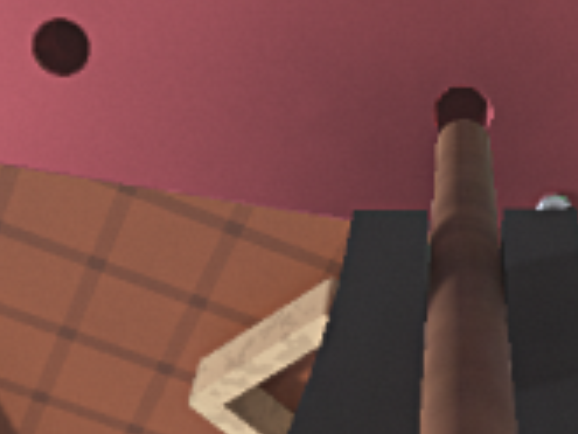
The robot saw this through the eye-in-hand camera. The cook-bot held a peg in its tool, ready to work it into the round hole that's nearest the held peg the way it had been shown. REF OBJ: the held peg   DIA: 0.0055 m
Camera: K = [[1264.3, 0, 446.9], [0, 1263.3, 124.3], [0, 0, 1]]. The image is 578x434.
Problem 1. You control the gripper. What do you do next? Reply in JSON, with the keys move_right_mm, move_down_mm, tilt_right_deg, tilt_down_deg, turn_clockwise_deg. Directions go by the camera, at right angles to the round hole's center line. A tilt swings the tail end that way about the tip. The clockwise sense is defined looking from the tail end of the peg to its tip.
{"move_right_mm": 0.0, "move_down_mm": 0.0, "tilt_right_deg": 1, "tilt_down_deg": 0, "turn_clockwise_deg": 0}

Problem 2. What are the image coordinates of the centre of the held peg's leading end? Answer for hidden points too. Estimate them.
(463, 145)

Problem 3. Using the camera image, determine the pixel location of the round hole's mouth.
(462, 113)

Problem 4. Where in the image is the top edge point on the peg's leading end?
(463, 119)

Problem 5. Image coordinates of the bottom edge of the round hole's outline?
(462, 139)

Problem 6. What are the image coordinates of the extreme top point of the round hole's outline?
(462, 87)

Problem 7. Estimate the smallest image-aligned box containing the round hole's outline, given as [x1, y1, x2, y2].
[435, 87, 489, 139]

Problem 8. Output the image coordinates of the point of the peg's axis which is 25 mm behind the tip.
(465, 228)

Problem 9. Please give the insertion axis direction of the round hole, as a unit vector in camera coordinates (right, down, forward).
[0.00, -0.26, 0.97]

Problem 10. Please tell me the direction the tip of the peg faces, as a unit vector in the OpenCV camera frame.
[0.01, -0.26, 0.97]

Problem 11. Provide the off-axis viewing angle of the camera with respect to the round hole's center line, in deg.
14

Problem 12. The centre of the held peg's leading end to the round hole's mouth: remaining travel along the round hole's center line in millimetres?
Hard to tell from nearly end-on: probably 11 to 26 mm. A look from the side would help.

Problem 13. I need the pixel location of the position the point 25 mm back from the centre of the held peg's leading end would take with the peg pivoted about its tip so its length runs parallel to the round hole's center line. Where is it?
(468, 227)

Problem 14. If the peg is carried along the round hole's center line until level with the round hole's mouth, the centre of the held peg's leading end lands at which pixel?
(462, 113)
